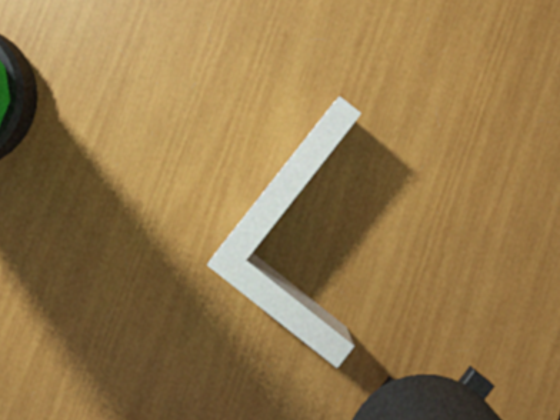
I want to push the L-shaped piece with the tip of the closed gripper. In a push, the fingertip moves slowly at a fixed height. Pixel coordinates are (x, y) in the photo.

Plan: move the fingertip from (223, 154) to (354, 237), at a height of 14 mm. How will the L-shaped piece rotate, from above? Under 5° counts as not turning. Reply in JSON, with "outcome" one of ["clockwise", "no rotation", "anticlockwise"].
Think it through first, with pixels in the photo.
In the photo, it goes mostly right.
The center of mass is at (286, 233).
The push's line passes above the center of mass.
Pushing right, above the center of mass, turns it clockwise.
Answer: {"outcome": "clockwise"}
